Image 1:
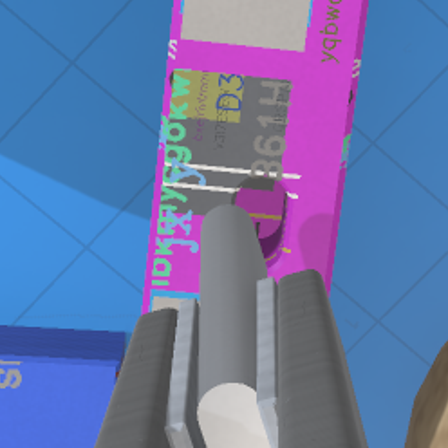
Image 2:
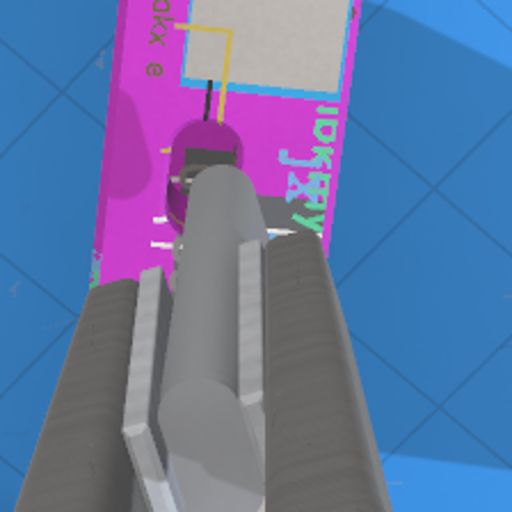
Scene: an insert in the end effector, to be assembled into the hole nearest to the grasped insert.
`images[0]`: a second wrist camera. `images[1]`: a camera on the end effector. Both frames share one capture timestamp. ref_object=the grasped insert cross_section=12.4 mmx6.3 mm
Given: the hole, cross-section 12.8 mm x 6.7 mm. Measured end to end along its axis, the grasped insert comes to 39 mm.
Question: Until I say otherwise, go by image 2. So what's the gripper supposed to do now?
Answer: Twist the insert 22.4° clockwise, as seen from its back end. Shift the insert 3.1 mm left. Then slide it straight in.
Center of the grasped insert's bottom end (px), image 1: (234, 250)
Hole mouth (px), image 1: (259, 226)
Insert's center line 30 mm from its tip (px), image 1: (238, 387)
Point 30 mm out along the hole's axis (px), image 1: (259, 346)
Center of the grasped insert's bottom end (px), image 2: (230, 223)
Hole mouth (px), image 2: (201, 182)
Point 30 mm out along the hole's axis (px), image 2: (193, 336)
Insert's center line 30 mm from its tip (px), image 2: (217, 389)
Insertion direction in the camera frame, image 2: [-0.03, -0.21, 0.98]
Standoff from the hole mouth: 8.1 mm
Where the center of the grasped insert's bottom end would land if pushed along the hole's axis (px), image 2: (231, 187)
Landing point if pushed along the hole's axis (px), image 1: (235, 222)

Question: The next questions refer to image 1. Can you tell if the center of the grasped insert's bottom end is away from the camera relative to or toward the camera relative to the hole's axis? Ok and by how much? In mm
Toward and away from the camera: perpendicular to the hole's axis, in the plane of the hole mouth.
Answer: Toward, 0.5 mm
